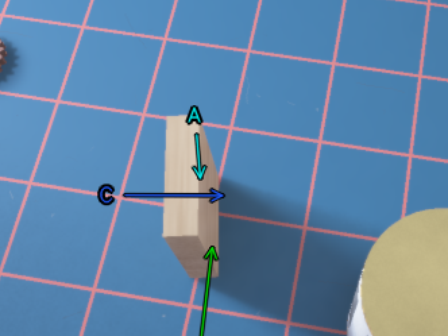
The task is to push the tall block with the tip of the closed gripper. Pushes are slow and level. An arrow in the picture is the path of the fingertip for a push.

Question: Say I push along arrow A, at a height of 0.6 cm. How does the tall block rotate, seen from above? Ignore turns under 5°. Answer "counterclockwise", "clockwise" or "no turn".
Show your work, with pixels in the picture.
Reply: The push goes from [196, 134] to [200, 177].
In the picture, it goes mostly down.
The center of mass is at [194, 202]. Projected to the push's height, it's at [203, 222].
The push's line passes through the center of mass.
Pushing down, through the center of mass, slides it with almost no turn.
Answer: no turn
